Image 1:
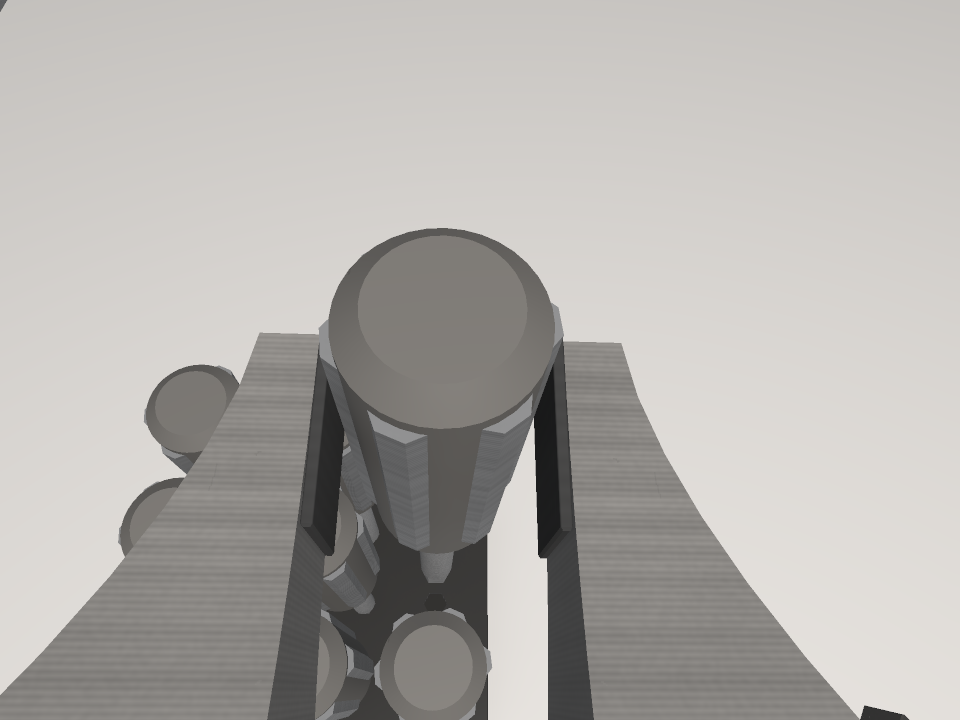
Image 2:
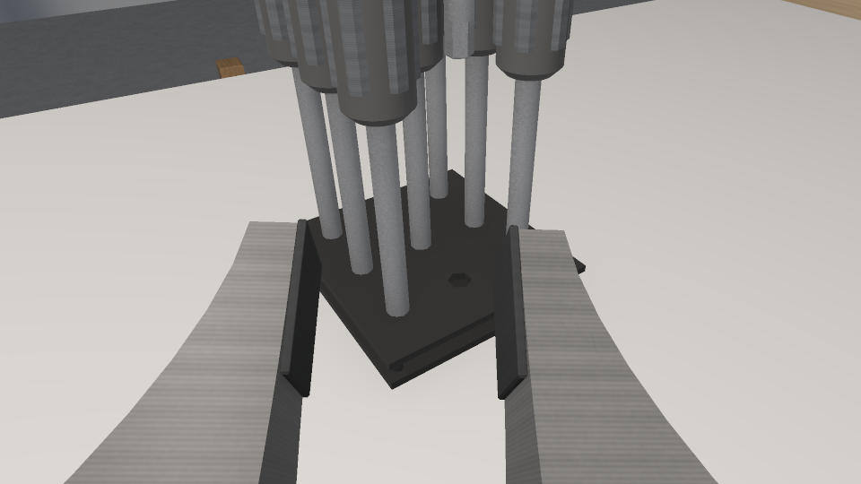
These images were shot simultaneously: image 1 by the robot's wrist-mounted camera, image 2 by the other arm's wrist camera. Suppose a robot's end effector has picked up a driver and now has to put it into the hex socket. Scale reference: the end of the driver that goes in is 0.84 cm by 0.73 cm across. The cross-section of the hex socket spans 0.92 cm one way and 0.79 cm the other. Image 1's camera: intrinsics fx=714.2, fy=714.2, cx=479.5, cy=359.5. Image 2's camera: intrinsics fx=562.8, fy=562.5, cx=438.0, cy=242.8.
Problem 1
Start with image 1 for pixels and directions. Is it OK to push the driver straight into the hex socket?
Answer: Yes. It's lined up and straight, so guide it straight in.
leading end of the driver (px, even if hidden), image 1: [436, 569]
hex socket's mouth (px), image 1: [435, 603]
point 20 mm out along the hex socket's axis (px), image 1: [435, 597]
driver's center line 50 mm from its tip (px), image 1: [437, 534]
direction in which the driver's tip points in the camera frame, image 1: [-0.06, 0.42, 0.90]
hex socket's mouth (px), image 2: [459, 280]
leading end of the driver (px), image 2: [459, 55]
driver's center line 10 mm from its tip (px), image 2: [459, 19]
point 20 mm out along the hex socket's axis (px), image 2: [459, 237]
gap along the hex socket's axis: 85 mm
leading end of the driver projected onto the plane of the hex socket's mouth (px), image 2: [459, 280]
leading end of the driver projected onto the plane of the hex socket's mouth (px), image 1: [435, 603]
